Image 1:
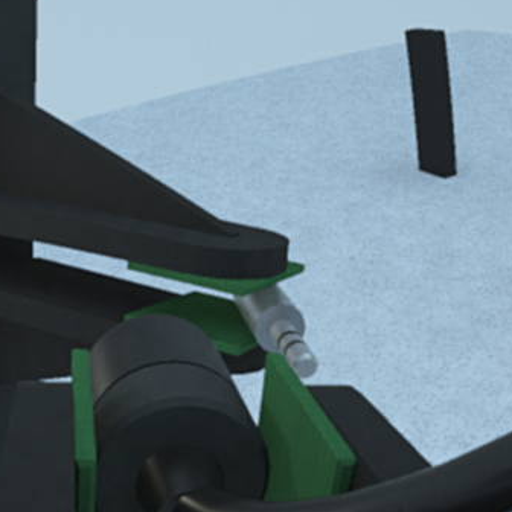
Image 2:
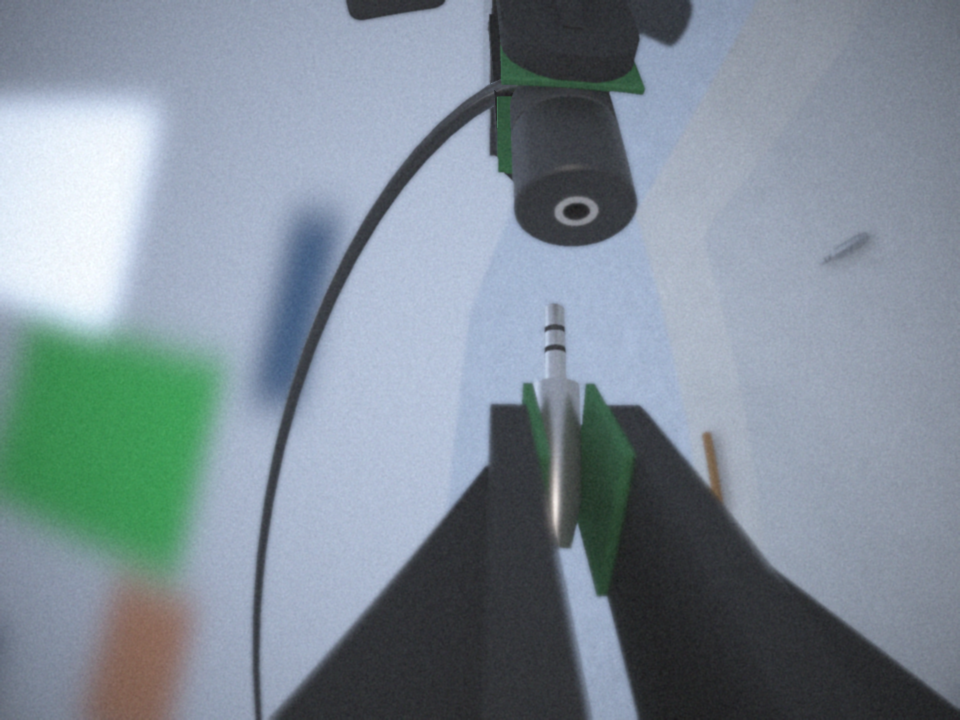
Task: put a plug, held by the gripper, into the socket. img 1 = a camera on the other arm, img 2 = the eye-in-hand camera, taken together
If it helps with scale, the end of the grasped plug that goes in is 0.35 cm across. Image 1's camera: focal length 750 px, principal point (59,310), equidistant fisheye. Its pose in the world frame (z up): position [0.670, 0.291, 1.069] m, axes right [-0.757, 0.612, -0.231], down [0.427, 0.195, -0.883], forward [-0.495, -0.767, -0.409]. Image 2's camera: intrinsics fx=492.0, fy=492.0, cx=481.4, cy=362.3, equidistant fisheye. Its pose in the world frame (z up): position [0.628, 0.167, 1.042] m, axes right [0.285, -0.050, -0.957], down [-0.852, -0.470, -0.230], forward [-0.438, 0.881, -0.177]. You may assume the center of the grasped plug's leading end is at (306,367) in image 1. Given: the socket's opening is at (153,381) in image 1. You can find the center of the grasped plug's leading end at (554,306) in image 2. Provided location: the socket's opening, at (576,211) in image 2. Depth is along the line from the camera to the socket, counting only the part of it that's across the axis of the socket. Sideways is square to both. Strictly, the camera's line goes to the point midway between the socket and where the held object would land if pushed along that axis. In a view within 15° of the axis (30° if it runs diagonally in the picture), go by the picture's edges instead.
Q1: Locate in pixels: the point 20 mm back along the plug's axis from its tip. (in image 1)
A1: (271,315)

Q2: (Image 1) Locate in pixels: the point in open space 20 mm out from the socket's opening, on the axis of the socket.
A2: (138,326)

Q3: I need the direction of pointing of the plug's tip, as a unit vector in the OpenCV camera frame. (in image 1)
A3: [-0.03, 0.33, -0.94]

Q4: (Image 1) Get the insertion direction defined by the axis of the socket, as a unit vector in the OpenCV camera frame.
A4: [-0.01, 0.30, -0.95]

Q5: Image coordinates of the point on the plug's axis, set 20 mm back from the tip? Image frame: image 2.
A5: (555,423)

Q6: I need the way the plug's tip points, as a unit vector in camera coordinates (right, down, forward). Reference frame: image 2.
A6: [0.04, -0.92, 0.38]

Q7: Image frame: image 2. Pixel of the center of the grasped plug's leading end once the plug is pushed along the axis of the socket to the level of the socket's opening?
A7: (553,289)

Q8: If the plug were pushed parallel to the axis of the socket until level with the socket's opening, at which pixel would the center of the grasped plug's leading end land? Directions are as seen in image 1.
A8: (313,377)

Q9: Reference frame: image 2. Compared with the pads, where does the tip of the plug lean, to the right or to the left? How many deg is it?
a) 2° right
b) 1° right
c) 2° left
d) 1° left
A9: a

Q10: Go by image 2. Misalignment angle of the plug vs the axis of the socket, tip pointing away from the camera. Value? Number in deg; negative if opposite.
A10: -1

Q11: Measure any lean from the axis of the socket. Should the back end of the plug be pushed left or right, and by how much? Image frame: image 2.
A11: Right, 2°

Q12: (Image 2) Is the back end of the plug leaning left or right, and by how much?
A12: Left, 2°

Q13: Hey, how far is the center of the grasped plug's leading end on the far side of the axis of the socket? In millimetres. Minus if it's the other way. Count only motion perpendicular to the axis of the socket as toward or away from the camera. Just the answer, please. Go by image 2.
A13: 20

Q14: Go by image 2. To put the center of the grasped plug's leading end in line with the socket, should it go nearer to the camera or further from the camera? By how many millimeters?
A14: nearer, 20 mm
